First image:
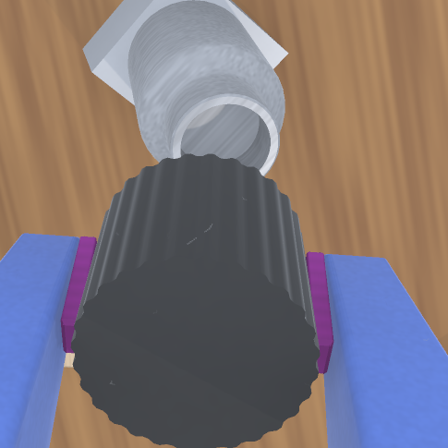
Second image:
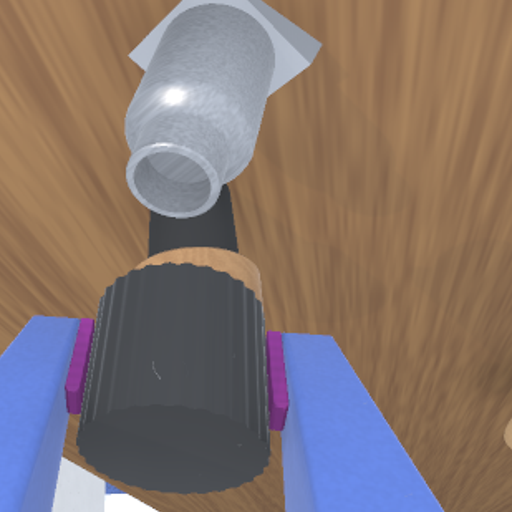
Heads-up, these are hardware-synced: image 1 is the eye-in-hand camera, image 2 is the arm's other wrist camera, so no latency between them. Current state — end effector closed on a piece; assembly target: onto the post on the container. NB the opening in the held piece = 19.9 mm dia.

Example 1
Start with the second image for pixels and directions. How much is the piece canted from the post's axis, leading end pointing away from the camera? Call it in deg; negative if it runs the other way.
3

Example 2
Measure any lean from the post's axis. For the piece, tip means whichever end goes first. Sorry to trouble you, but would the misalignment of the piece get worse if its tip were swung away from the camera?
Yes

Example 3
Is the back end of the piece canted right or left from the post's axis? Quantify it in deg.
10 degrees right

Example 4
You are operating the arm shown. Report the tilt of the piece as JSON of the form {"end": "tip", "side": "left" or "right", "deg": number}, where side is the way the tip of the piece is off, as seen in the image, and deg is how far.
{"end": "tip", "side": "left", "deg": 10}

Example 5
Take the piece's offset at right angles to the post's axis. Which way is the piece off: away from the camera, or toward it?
toward

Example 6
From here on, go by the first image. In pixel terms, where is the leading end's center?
[200, 243]

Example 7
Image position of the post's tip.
[225, 146]

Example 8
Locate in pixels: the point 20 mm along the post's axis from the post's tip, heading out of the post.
[250, 205]

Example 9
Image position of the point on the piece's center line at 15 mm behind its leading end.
[196, 314]

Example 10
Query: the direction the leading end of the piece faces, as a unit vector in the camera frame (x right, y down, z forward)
[0.11, -0.46, 0.88]

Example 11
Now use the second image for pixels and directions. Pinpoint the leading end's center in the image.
[180, 317]

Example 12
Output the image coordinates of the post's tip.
[171, 183]

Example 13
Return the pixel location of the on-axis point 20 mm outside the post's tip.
[143, 262]

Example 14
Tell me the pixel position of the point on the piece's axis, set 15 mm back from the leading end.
[174, 402]

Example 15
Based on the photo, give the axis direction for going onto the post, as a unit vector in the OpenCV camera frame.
[0.28, -0.74, 0.62]

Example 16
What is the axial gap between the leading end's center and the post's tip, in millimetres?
29.7

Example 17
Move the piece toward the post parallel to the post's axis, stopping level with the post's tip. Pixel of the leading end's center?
[216, 191]

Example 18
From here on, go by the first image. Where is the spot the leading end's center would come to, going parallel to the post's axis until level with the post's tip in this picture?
[173, 147]
